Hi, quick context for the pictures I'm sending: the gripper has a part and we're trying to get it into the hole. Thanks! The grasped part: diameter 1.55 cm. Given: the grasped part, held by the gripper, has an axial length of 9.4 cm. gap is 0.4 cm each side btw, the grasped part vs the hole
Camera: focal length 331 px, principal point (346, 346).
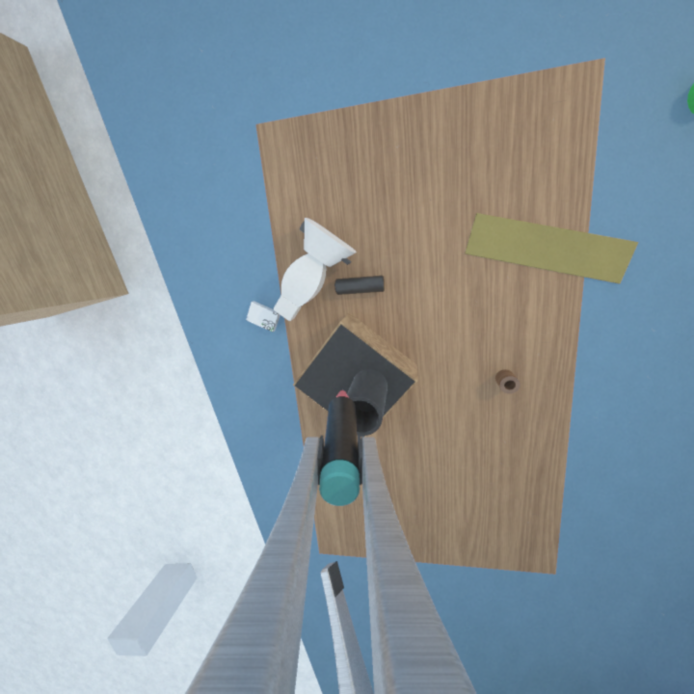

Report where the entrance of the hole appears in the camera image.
(360, 417)

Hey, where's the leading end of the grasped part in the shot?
(342, 390)

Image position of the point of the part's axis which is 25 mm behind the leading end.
(342, 407)

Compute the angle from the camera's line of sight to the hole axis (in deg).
30

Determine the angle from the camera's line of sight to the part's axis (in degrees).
24

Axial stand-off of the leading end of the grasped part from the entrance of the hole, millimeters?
1 mm

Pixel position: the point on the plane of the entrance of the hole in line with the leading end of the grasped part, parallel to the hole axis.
(342, 389)

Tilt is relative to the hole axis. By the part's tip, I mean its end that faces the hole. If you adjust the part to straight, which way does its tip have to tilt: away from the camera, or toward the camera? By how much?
Toward the camera, 3 degrees

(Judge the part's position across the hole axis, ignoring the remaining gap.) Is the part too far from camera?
No

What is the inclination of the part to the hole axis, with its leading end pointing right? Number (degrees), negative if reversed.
-10

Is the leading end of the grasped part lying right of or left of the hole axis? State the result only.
Left

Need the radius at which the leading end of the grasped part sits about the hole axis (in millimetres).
22
